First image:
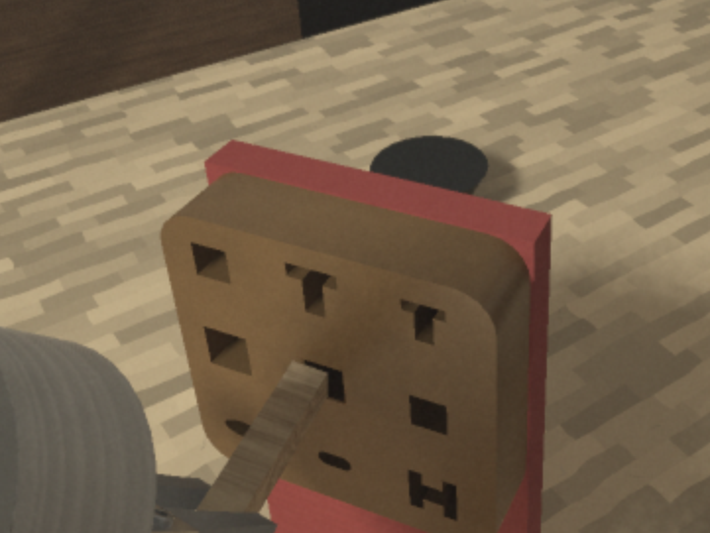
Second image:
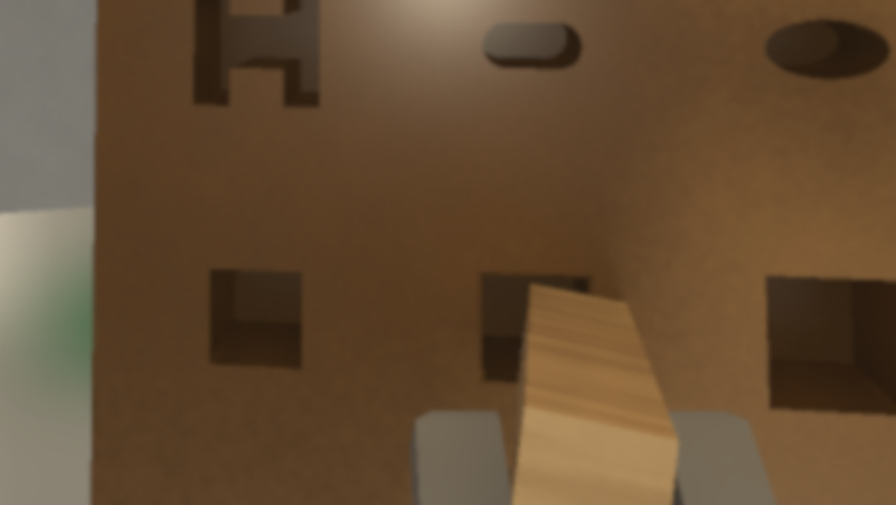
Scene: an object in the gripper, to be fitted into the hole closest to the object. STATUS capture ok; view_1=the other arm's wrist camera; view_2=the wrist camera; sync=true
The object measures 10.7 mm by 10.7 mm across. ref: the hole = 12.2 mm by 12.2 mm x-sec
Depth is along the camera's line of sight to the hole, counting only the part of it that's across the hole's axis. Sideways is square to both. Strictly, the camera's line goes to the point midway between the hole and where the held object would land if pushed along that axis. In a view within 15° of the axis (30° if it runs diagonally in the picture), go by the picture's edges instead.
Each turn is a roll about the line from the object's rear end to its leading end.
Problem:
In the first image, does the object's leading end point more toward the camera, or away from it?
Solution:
Away
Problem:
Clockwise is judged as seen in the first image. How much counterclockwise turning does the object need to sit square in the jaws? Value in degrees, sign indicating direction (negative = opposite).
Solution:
9
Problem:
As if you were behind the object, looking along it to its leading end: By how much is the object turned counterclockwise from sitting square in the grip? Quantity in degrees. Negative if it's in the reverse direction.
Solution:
-9
